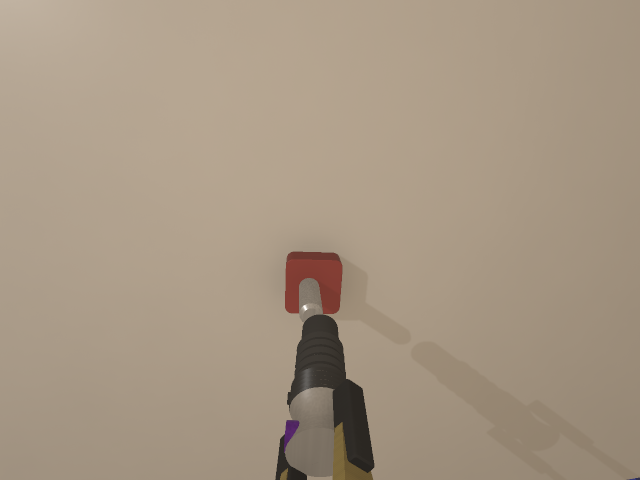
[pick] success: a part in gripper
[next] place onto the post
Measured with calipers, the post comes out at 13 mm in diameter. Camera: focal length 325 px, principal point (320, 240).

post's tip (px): (311, 315)
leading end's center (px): (320, 329)
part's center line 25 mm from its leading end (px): (320, 363)
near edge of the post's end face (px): (310, 308)
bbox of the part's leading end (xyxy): [302, 314, 337, 343]
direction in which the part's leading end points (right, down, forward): [0.00, -0.36, 0.93]
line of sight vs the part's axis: 36 degrees
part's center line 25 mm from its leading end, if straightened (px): (323, 359)
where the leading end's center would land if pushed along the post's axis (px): (319, 321)
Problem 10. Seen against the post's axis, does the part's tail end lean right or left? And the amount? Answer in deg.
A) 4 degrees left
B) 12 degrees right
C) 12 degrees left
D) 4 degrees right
A
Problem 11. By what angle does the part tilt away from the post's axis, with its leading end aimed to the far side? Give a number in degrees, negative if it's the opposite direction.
-4
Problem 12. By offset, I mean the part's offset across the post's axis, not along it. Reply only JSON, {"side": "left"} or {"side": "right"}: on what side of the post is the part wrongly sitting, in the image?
{"side": "right"}
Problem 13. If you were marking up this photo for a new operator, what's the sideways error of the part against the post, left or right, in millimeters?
Right, 4 mm
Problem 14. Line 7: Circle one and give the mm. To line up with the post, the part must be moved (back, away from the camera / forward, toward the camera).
Forward, toward the camera, 4 mm
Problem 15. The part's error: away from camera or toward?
Away from the camera.
